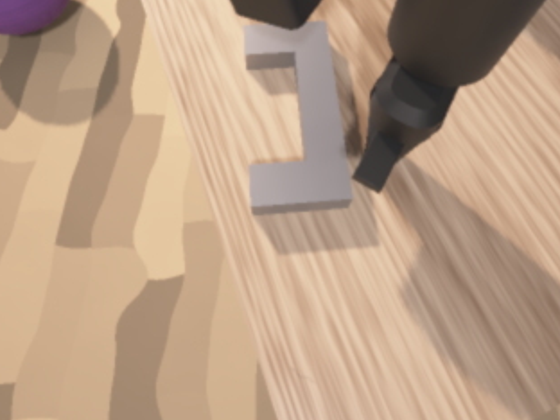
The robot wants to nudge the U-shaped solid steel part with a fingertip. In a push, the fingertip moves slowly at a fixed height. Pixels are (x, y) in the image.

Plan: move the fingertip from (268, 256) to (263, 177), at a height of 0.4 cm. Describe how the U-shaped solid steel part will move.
It slides, and turns clockwise by about 10° (seen from above).

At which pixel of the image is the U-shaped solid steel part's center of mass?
(302, 109)

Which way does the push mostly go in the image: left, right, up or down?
up
